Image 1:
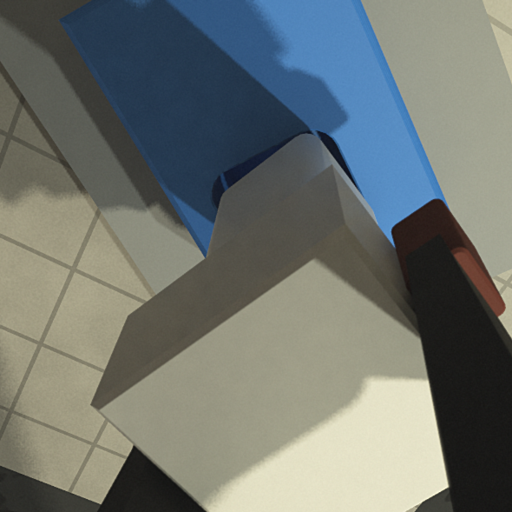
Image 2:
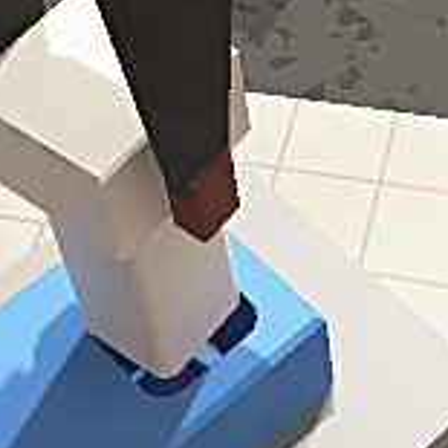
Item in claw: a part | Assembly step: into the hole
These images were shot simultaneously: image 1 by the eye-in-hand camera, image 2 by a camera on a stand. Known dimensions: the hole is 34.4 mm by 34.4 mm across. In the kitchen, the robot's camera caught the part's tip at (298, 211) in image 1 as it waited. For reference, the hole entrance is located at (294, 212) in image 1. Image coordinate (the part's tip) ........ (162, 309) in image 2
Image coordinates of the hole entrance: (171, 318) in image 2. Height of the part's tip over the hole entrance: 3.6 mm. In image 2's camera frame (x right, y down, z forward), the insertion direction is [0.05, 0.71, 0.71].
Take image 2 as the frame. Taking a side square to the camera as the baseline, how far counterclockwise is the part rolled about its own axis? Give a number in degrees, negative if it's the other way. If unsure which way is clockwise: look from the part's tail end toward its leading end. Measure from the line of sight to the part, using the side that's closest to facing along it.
35
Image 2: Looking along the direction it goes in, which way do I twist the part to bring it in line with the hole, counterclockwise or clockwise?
Twist it 10° clockwise.
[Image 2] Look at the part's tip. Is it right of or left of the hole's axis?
left
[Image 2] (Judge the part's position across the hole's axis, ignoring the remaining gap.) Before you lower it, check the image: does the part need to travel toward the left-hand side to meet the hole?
No
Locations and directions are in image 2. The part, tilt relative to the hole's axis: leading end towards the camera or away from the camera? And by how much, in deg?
towards, 1 deg
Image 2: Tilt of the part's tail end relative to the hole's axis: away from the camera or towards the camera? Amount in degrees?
away, 1 deg
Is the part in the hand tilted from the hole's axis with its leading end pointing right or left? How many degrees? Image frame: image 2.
0 deg
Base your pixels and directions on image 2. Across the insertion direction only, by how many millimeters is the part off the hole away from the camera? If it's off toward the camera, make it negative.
+1 mm
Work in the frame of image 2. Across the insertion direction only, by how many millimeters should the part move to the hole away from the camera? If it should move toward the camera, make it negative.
-1 mm
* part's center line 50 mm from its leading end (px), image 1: (302, 298)
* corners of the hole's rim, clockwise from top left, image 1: (202, 183), (325, 121), (382, 240), (266, 293)
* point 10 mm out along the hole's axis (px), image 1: (294, 226)
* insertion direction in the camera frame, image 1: [-0.01, -0.46, 0.89]
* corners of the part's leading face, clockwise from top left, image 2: (157, 240), (246, 295), (167, 384), (78, 323)
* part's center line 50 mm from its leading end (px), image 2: (128, 189)
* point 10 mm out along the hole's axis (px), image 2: (166, 297)
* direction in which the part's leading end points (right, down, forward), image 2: [0.06, 0.71, 0.70]
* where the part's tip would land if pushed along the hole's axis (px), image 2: (164, 317)
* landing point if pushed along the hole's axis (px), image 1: (298, 206)
